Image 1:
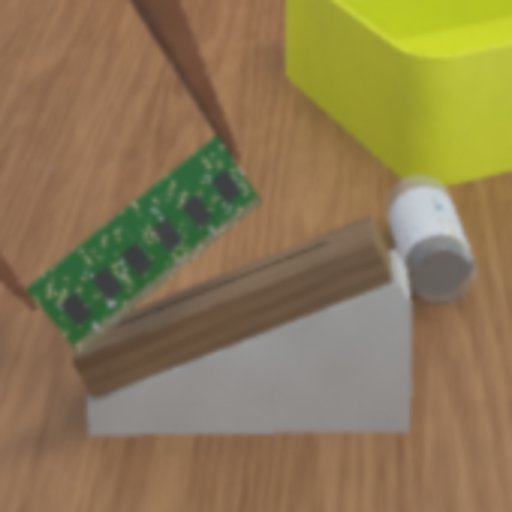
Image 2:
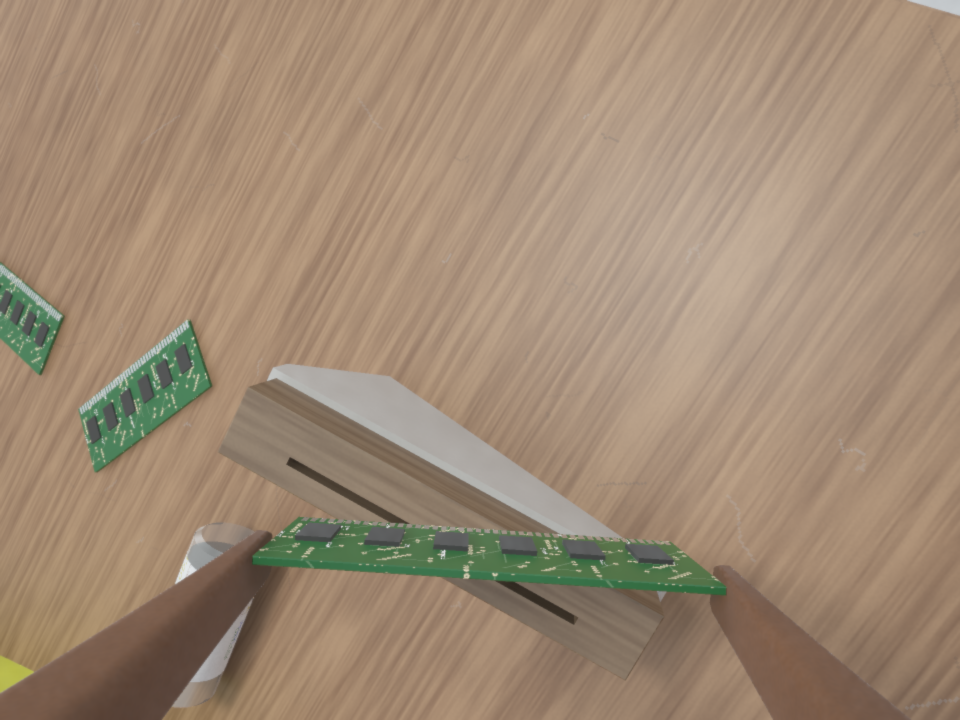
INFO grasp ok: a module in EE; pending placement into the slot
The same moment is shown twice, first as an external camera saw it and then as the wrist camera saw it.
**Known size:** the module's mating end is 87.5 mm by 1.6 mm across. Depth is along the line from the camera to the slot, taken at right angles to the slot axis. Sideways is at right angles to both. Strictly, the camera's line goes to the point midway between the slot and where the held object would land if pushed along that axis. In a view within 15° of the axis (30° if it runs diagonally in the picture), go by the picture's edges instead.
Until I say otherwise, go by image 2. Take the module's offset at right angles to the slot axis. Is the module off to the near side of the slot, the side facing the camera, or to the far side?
near
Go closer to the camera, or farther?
Farther.
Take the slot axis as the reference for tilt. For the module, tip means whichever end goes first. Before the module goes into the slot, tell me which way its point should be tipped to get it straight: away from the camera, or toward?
Toward
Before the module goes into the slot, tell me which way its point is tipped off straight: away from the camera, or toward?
Away
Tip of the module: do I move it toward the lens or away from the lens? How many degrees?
Toward the lens, 10°
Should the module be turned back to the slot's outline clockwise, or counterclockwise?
clockwise
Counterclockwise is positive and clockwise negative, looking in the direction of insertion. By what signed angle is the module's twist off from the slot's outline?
+24°
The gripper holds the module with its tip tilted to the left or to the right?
The tip is tilted to the left.
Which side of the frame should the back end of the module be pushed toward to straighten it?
Left
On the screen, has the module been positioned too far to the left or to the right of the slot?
It has been positioned too far to the right.
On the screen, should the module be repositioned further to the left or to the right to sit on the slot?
It should be repositioned further to the left.
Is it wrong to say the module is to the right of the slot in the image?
No
